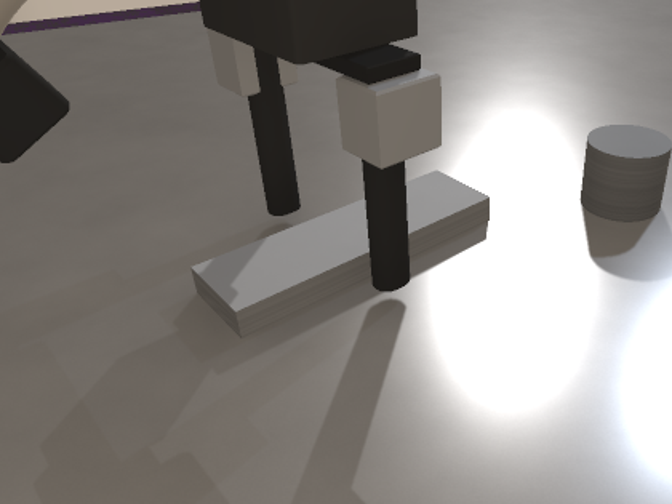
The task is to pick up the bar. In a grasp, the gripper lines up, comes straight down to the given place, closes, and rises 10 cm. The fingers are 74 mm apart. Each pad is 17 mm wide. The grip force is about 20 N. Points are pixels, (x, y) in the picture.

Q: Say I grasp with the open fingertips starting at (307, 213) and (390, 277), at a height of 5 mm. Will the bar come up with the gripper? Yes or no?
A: Yes
